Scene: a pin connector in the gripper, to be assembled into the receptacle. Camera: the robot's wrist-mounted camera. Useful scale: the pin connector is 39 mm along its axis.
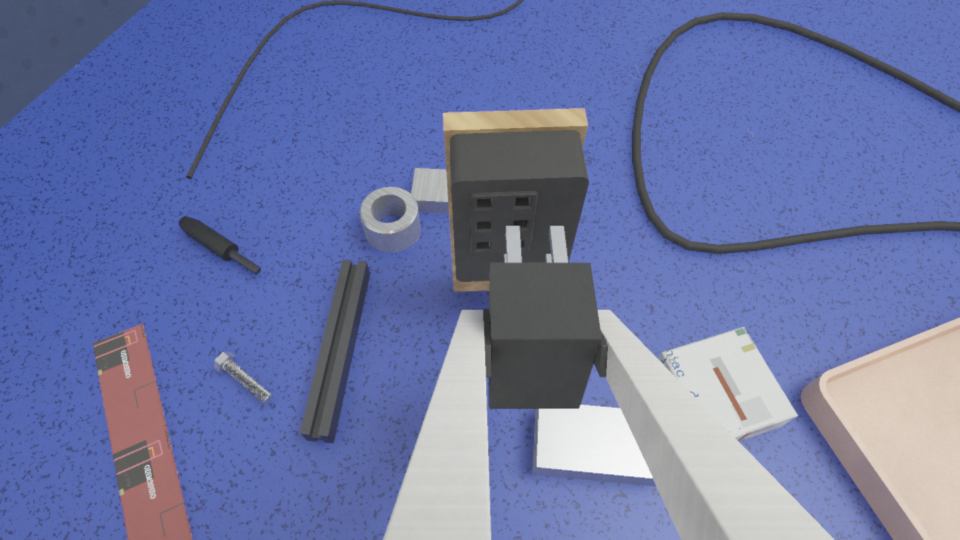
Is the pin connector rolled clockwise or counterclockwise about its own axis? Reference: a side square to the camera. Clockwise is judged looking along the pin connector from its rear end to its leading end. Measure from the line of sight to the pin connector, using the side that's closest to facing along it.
Clockwise

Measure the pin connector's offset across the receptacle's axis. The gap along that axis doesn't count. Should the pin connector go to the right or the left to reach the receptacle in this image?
The left

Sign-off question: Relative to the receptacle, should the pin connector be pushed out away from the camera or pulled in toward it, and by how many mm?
Out away from the camera, 13.1 mm

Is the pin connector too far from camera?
No

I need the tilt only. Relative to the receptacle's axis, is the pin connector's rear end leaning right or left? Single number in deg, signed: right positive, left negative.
-2

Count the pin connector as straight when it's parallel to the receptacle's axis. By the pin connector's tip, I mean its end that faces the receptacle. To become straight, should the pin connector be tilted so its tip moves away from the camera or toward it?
It should be tilted so its tip moves toward the camera.

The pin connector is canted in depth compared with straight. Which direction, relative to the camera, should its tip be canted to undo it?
Toward the camera
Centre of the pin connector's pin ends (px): (531,257)
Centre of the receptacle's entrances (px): (502,226)
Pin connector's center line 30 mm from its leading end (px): (537,347)
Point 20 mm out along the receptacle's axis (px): (506,279)
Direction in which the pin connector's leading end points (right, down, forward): [0.00, -0.79, 0.62]
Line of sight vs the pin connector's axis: 51 degrees
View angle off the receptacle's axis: 55 degrees
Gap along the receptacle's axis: 21.2 mm
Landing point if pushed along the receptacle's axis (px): (524,199)
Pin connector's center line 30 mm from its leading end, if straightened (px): (542,353)
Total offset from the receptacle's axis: 15.3 mm
